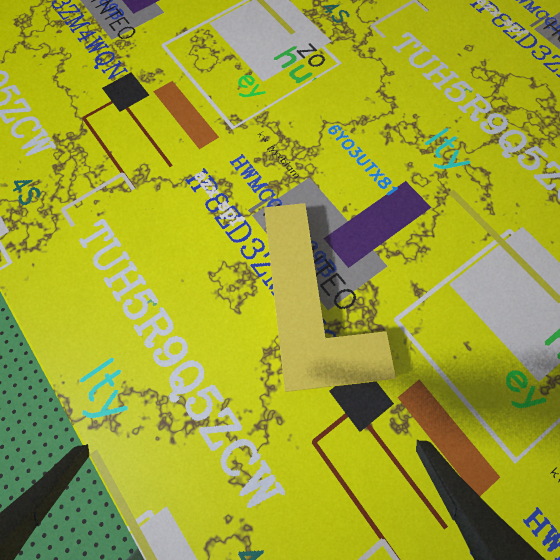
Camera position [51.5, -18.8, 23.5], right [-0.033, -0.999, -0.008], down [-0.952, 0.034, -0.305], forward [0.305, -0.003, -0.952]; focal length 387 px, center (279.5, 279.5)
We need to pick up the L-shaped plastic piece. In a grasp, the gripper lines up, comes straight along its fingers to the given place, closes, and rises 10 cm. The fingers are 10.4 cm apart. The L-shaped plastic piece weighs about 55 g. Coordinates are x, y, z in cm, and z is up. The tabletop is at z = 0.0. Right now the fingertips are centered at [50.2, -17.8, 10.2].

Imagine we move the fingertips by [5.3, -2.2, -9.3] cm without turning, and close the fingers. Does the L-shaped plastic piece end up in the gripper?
Yes

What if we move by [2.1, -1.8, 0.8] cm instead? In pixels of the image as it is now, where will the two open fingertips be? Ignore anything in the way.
[141, 379] and [472, 374]

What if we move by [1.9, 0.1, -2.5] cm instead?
[121, 390] and [384, 386]
